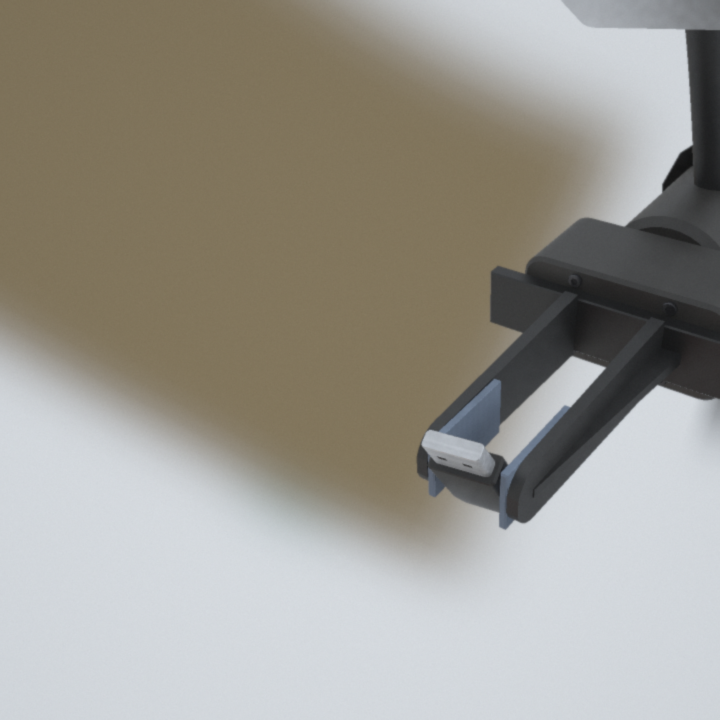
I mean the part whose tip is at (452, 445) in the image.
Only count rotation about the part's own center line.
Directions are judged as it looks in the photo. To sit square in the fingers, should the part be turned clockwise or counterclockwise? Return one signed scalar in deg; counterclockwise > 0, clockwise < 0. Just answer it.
-7

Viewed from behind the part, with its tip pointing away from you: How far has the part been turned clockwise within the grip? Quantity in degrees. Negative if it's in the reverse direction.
7
